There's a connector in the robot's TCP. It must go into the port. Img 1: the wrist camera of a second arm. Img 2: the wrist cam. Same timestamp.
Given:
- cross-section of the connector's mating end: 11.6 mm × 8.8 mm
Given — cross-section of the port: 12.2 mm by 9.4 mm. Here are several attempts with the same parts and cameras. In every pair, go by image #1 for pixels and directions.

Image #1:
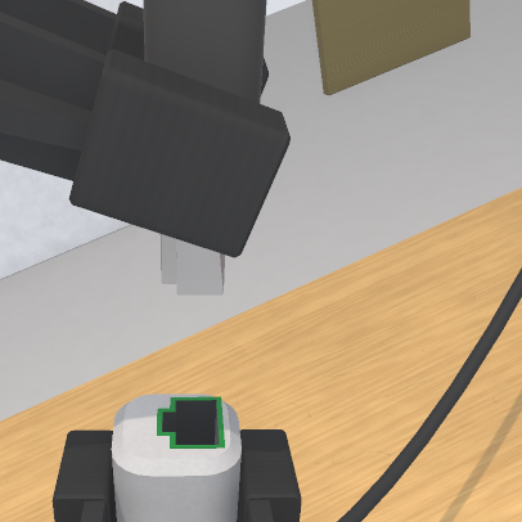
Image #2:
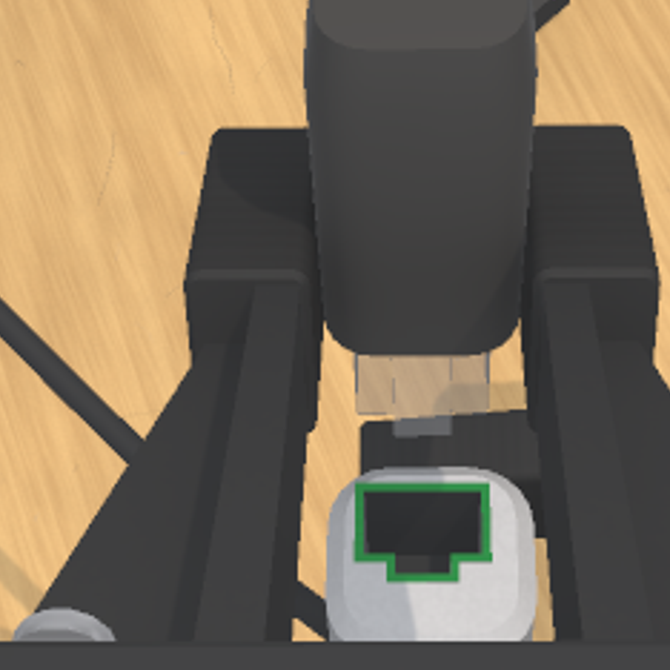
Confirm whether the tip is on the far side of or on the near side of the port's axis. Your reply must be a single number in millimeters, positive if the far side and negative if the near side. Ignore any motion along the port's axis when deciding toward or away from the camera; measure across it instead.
0.0
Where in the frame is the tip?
(199, 276)
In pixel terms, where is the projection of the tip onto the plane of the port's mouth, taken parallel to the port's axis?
(196, 421)

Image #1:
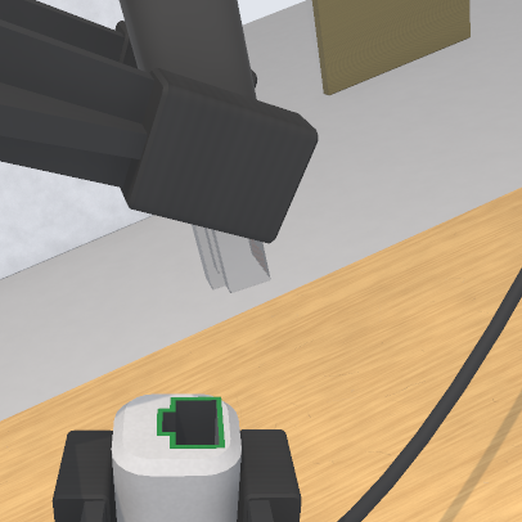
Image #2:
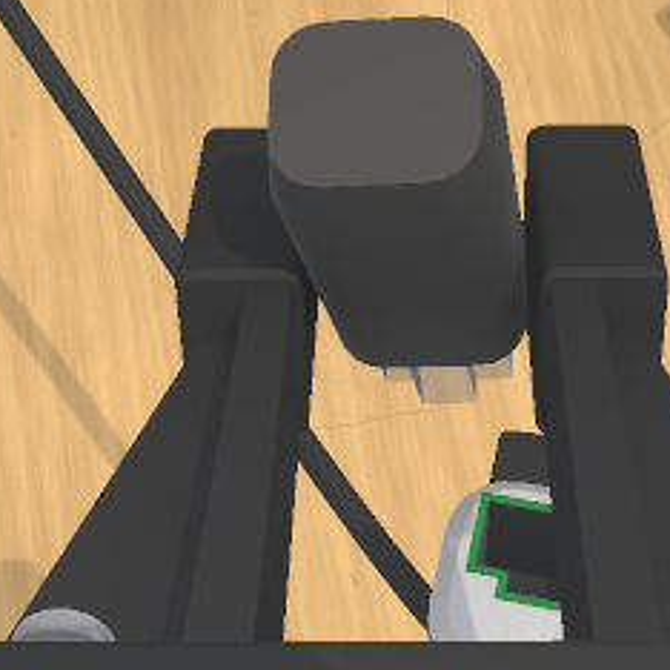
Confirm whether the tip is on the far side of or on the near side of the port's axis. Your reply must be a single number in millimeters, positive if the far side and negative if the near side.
11.6
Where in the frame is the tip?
(241, 273)
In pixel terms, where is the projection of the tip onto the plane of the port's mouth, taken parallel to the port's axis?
(235, 383)
